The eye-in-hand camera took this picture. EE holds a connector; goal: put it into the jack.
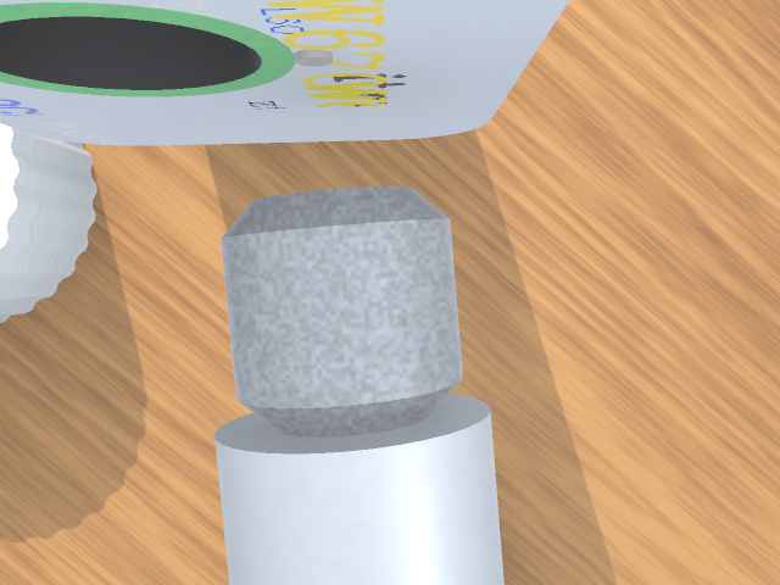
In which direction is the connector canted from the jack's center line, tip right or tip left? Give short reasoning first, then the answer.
Tip at [333, 195]
20 mm back along its center line: [361, 511]
If it were straight, that would be at [341, 514]
The difference has a component of 20.4 px right
At about 15.75 px/mm, that's 20.4 / 15.75 = 1.3 mm
Its back end leans asin(1.3 / 20) = 4° that way, so its tip points left
Answer: left
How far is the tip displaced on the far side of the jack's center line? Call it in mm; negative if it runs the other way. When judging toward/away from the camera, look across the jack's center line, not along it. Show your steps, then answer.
Tip at [333, 195], jack at [118, 59]
Gap along the axis ≈ 6.7 mm
Pushed straight in, it lands at [330, 85]
Its miss has a component of 22.6 px to the far side
Scale that way ≈ 4.17 px/mm
Offset = 22.6 / 4.17 = 5.4 mm
Answer: +5.4
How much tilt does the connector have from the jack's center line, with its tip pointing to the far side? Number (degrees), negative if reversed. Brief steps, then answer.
If it were straight, the connector would be seen about 85° from end-on
It's seen about 86° from end-on
Its back end leans 86 - 85 = 1° to the far side, so its tip points to the near side
Answer: -1
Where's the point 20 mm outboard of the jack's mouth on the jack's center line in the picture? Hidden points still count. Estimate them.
[132, 437]
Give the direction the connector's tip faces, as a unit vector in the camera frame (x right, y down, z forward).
[-0.09, -0.99, -0.06]
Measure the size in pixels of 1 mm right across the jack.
19.9
